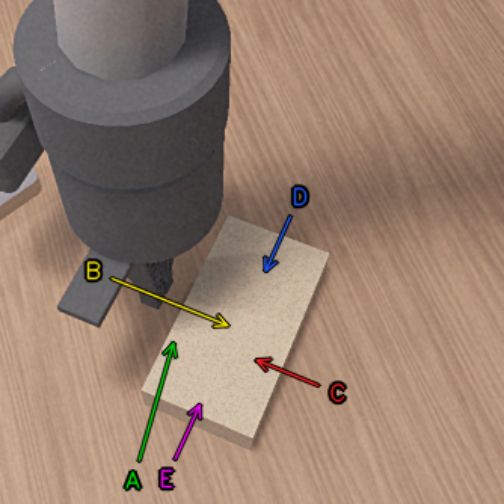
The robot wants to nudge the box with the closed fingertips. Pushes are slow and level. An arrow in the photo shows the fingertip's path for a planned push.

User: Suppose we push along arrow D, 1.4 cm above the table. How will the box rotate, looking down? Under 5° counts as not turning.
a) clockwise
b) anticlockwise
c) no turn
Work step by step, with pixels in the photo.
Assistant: The push goes from [290, 216] to [265, 270].
In the photo, it goes mostly down.
The center of mass is at [238, 327].
The push's line passes through the center of mass.
Pushing down, through the center of mass, slides it with almost no turn.
Answer: c
